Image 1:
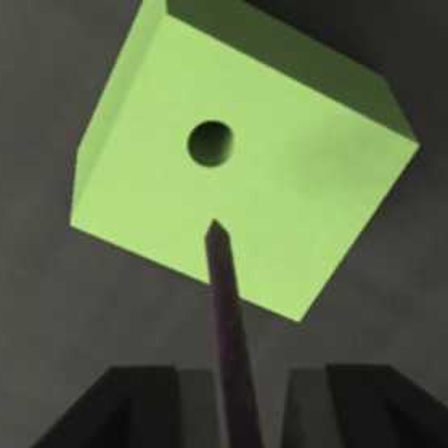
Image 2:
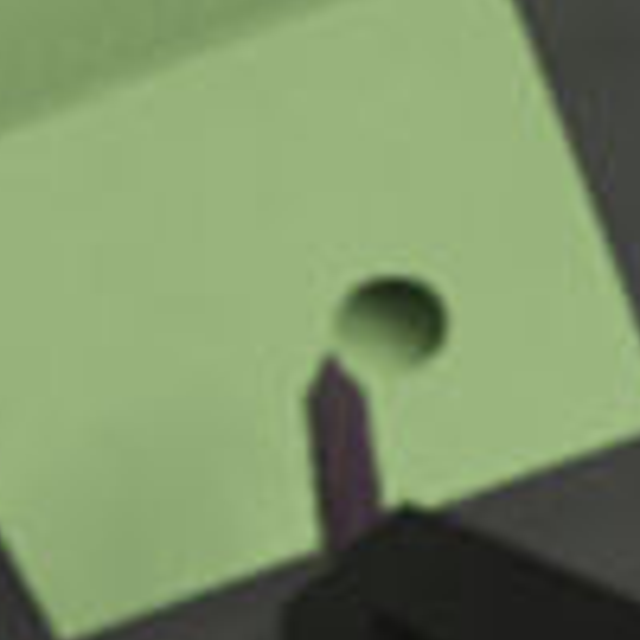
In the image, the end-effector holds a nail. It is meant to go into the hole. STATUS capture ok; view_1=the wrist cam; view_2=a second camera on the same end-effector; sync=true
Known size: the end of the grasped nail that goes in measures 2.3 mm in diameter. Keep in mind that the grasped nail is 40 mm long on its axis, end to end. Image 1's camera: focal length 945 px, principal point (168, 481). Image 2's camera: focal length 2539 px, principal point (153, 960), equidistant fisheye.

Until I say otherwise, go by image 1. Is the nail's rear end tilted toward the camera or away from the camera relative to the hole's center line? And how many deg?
1.0° away

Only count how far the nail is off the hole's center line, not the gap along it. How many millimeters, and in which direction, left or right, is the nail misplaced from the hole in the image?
0.7 mm, left

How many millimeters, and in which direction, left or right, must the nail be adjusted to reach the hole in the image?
0.7 mm, right

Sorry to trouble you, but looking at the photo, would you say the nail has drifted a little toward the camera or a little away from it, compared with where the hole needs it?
away

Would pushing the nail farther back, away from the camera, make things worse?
Yes
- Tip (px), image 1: (214, 219)
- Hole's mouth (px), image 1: (211, 144)
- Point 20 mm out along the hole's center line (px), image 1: (226, 250)
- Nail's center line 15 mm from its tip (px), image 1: (227, 311)
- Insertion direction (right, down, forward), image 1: [-0.03, -0.68, 0.73]
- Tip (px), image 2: (329, 354)
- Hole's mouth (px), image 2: (391, 325)
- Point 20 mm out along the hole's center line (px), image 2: (454, 622)
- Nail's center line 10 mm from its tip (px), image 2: (349, 502)
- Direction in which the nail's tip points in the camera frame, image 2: [-0.01, -0.67, 0.74]
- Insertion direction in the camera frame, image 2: [-0.03, -0.68, 0.73]
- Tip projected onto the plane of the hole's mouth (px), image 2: (313, 265)
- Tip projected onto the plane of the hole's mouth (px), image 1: (209, 185)

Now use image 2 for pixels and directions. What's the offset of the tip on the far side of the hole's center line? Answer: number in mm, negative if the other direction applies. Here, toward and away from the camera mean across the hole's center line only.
-3.2

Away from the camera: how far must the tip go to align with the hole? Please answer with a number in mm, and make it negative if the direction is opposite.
3.2
